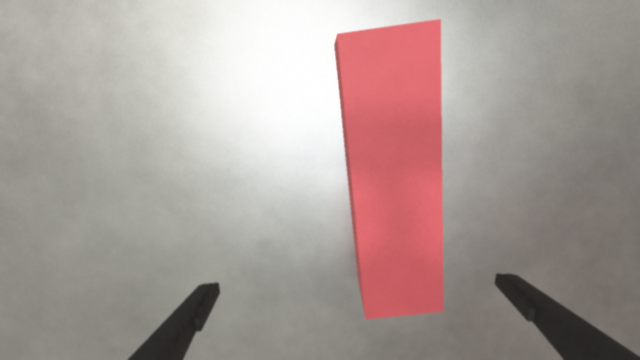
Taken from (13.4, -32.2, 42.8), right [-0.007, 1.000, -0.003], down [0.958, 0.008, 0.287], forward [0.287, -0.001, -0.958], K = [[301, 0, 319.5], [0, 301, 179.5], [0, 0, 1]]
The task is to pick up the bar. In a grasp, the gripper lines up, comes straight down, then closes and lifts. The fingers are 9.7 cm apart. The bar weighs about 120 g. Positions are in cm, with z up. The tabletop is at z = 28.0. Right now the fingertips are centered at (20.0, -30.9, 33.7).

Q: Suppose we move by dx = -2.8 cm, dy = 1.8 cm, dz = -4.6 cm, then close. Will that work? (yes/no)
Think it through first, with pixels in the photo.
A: Open fingertips: (284, 176) and (489, 168)
Their height above the table: 1.1 cm
Way in: clear.
The fingers overlap it by 1.8 cm from their tips.
Width at the pads: 3.7 cm
Once gripped, the pads press on it about 5° from head-on.
Weight: about 120 g
Center of mass: (389, 181), 0.4 cm horizontally from the middle of where it's gripped
The pads can hold that.
Answer: yes

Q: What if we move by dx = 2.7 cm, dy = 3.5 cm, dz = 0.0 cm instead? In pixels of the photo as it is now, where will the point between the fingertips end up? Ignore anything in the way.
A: (445, 344)
